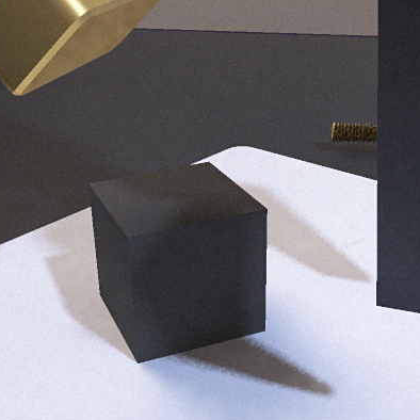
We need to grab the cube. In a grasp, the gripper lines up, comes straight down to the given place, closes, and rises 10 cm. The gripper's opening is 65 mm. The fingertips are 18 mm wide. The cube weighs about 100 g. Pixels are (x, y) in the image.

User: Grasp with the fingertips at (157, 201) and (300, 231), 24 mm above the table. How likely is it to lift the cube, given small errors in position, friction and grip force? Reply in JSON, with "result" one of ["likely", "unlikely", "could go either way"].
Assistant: {"result": "unlikely"}
